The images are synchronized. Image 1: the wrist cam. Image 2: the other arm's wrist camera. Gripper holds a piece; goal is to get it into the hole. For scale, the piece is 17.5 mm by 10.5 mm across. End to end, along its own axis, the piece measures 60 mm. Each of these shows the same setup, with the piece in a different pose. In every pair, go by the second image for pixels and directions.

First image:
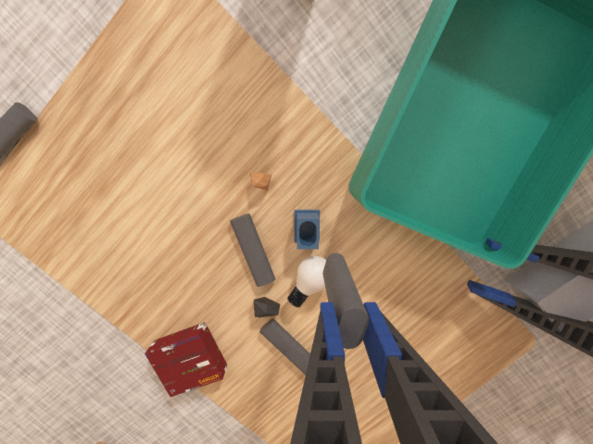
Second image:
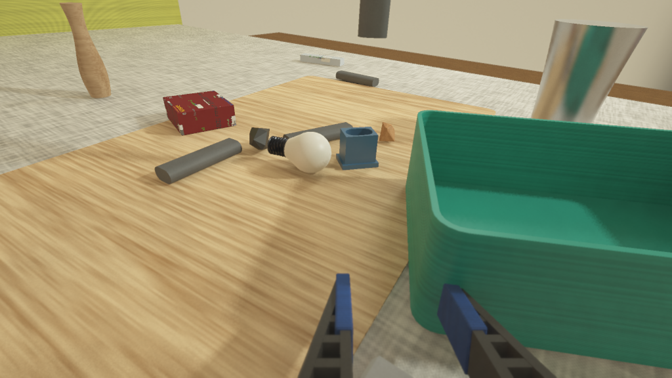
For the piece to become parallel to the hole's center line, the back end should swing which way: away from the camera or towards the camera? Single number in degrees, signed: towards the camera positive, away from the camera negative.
0

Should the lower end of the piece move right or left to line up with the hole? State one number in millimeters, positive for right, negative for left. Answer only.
-3.8

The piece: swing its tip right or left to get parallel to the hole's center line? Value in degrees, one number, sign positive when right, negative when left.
0

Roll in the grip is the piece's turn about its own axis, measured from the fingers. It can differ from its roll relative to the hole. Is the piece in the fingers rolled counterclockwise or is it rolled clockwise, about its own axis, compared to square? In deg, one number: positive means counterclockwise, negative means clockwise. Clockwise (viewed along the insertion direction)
-15

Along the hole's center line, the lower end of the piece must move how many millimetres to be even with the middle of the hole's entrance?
65.1 mm

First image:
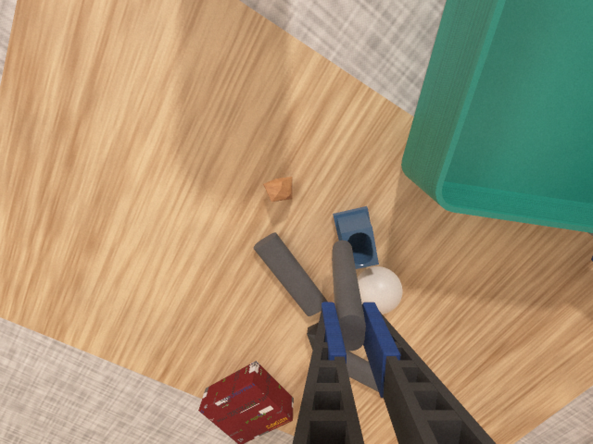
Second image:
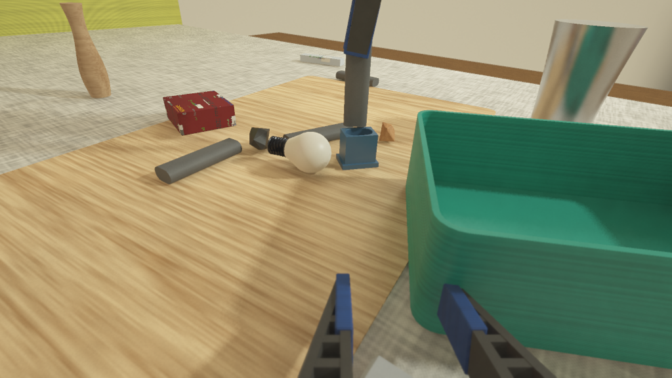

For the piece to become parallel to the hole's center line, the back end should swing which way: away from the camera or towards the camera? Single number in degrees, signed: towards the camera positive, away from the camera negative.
3

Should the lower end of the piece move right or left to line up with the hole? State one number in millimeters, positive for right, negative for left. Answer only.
3.4

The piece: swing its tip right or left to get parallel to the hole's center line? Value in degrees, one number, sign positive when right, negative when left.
-1

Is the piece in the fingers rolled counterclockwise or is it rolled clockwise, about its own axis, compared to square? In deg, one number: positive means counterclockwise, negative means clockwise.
0

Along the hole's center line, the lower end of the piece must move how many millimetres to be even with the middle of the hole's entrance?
1.1 mm

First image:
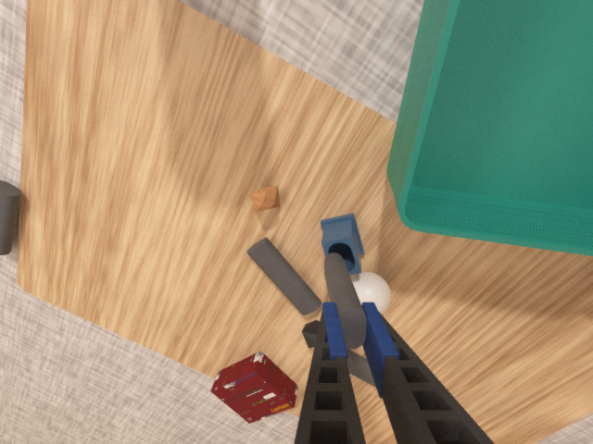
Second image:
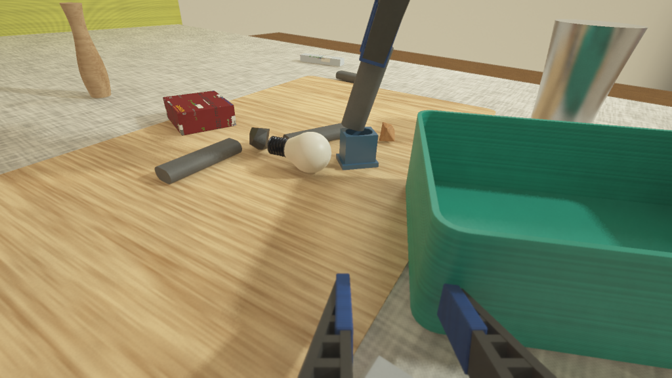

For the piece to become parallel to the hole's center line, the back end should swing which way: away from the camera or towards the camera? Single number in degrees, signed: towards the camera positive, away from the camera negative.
-9

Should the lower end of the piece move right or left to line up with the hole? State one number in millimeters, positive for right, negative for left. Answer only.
4.9

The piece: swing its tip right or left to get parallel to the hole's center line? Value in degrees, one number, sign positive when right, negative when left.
14

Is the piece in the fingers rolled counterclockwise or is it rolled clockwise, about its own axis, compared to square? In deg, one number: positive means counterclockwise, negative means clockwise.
0

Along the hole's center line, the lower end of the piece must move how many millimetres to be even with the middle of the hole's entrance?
2.4 mm
